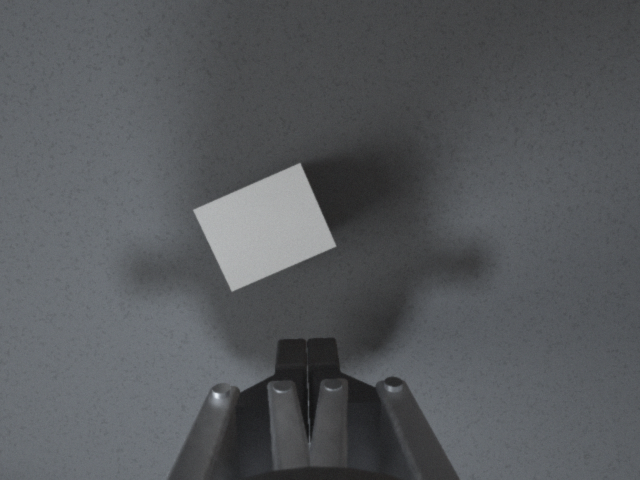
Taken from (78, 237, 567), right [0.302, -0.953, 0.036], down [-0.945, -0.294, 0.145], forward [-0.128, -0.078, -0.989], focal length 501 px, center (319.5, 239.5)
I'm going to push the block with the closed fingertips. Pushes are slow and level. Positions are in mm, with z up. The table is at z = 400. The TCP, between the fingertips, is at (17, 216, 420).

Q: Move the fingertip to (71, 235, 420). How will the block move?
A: It slides, and turns counterclockwise by about 50° (seen from above).

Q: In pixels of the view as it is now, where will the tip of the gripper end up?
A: (303, 191)

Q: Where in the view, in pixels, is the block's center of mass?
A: (269, 222)

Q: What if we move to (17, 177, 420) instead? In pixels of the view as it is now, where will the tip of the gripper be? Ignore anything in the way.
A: (428, 411)
